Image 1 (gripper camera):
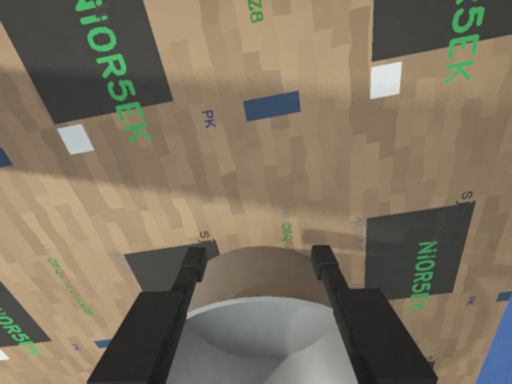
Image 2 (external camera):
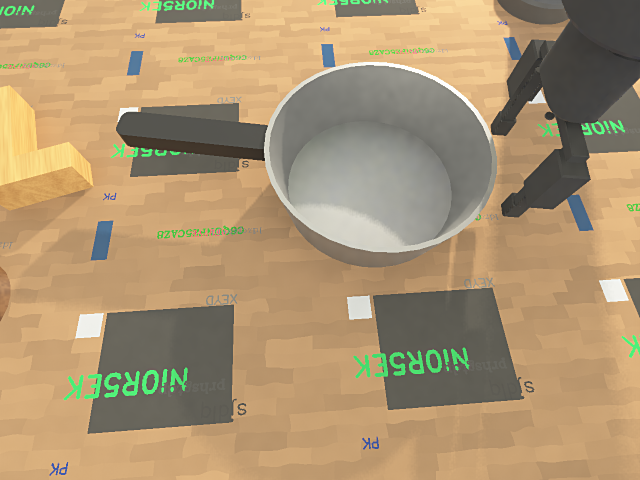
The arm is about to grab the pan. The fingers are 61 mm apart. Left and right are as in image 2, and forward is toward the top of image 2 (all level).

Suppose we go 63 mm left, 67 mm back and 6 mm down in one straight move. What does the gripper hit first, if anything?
The pan
